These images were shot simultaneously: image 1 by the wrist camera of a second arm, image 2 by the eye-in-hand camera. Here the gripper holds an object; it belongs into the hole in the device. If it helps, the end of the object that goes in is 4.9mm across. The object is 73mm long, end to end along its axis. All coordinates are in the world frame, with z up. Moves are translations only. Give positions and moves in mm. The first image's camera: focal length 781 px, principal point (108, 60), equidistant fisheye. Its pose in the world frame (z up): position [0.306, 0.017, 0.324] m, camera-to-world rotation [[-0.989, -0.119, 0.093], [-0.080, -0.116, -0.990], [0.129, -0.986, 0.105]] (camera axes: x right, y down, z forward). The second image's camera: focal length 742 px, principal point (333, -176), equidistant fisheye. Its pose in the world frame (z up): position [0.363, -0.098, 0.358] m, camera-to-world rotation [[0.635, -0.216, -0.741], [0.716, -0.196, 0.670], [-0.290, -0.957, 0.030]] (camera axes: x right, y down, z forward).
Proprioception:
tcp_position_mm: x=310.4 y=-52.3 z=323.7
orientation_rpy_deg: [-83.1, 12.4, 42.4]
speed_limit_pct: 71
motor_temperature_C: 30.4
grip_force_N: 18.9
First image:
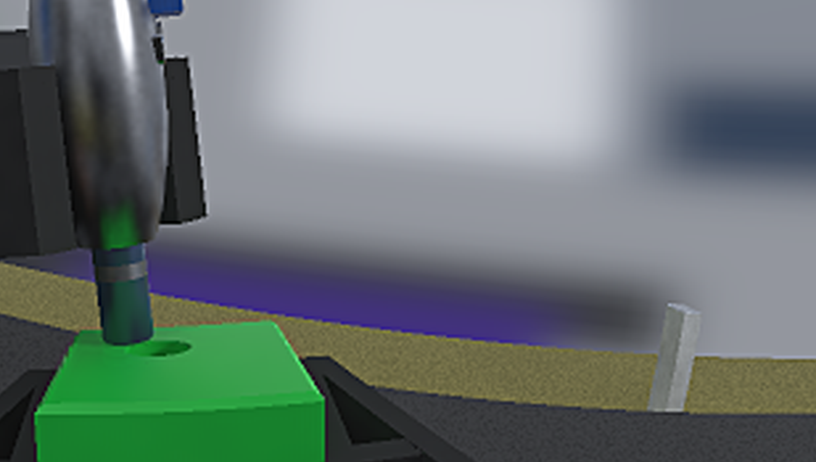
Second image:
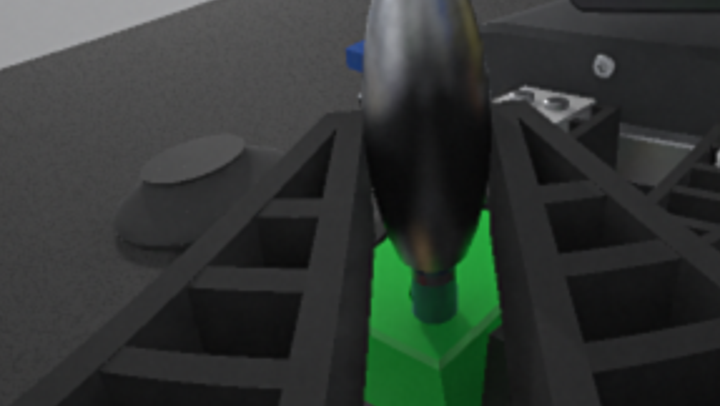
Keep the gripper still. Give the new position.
x=310.4 y=-52.3 z=323.7
